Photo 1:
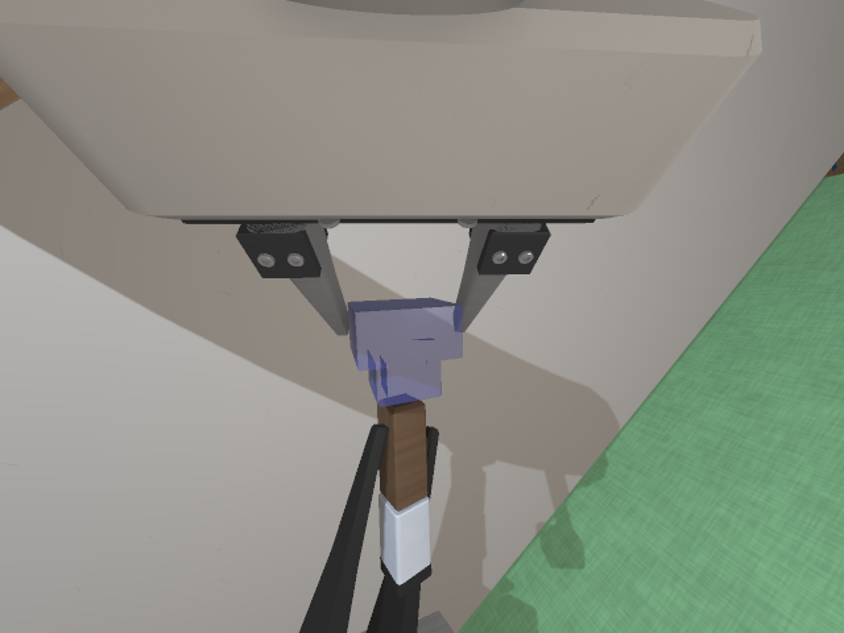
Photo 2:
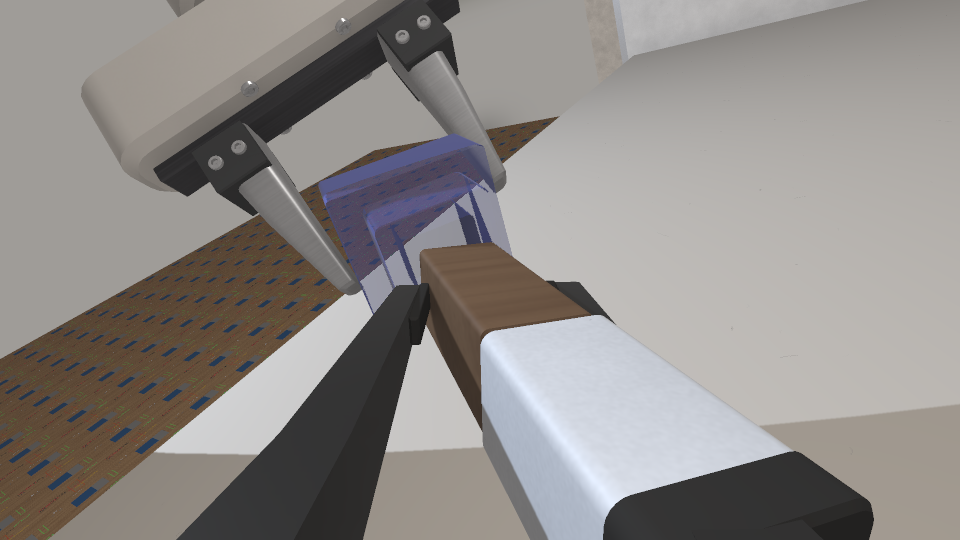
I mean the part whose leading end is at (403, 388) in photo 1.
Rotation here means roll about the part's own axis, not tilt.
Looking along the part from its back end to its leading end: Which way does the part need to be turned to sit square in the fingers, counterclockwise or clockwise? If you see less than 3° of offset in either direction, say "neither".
Clockwise
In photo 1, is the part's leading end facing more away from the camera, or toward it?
Away
